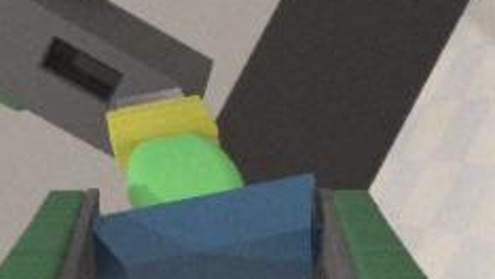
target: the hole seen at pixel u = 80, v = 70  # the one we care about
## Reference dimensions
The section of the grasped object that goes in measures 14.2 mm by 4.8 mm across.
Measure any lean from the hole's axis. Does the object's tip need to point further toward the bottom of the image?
Yes
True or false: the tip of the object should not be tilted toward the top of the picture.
True
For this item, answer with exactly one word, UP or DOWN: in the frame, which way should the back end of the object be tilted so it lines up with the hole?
UP
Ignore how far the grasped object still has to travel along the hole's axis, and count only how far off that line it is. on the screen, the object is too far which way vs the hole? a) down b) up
a
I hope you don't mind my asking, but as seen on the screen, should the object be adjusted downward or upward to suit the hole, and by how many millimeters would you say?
Upward, 5.7 mm
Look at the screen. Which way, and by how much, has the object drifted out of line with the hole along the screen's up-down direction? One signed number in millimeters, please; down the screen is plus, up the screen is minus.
+5.7 mm
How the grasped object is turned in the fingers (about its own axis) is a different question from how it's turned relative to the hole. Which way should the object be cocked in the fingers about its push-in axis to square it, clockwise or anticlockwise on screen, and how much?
clockwise, 6°
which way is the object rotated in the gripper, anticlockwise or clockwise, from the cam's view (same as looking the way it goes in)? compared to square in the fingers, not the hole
anticlockwise
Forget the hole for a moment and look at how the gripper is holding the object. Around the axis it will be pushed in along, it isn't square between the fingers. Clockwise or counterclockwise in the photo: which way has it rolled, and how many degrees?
counterclockwise, 6 degrees
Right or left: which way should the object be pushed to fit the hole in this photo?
It should be pushed to the left.
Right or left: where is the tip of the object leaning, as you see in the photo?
left
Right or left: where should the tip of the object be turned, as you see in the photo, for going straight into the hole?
right
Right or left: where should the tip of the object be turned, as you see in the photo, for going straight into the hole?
right
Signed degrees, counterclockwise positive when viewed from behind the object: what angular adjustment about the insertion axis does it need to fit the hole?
-36
